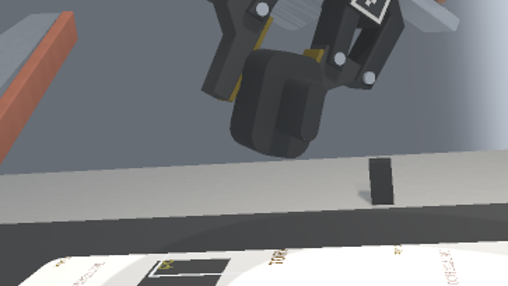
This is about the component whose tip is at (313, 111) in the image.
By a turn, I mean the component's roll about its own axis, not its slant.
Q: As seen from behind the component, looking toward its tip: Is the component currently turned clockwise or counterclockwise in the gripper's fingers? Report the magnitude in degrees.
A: 17 deg clockwise
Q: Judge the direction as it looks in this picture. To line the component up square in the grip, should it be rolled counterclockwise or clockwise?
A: clockwise
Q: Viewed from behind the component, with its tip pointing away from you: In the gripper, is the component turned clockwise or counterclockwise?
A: clockwise
